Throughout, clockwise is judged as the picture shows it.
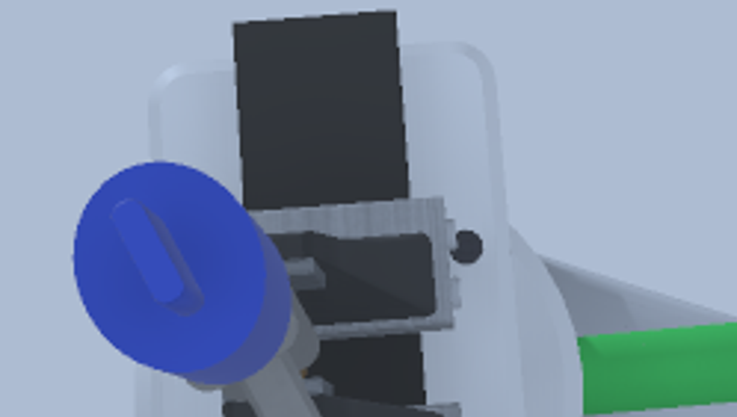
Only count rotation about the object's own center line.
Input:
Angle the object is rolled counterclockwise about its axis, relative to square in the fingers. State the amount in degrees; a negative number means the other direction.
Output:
25.2
